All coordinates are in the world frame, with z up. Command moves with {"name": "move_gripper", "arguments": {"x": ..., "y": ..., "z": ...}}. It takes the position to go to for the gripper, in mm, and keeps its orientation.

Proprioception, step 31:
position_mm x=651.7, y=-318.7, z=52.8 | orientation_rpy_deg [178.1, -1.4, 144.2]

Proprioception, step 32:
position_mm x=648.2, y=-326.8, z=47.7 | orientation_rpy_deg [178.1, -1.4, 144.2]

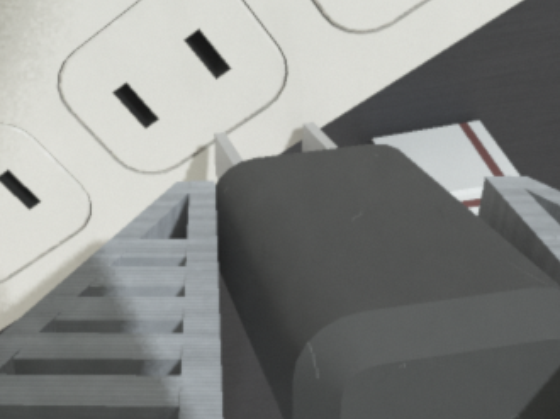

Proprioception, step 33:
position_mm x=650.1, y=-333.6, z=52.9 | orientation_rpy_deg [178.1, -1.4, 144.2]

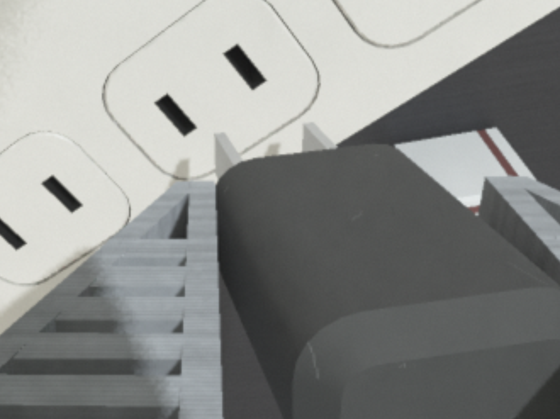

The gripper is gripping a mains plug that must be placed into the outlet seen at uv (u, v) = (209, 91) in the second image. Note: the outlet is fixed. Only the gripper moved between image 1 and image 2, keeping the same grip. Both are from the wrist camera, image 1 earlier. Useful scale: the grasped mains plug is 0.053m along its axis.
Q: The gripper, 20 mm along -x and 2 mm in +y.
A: {"name": "move_gripper", "arguments": {"x": 630.1, "y": -331.6, "z": 52.9}}
